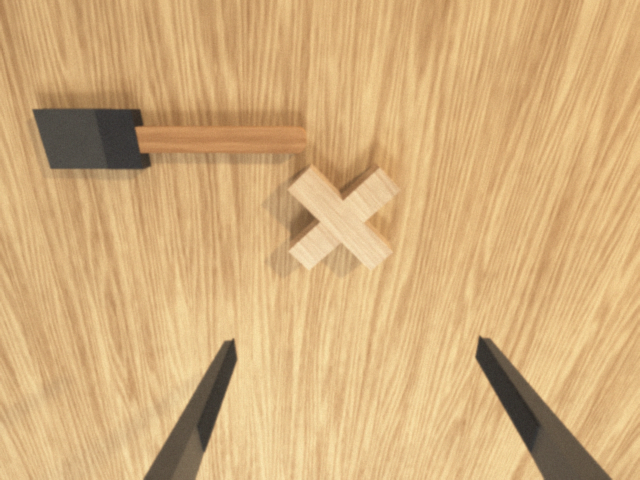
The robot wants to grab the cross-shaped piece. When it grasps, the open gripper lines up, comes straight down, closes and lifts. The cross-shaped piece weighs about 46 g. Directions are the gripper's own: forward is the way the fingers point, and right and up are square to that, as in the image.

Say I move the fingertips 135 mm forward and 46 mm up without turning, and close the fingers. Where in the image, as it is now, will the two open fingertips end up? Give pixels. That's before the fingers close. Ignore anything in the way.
(272, 179) and (411, 176)

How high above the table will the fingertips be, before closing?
7 mm

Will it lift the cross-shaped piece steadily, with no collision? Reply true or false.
true
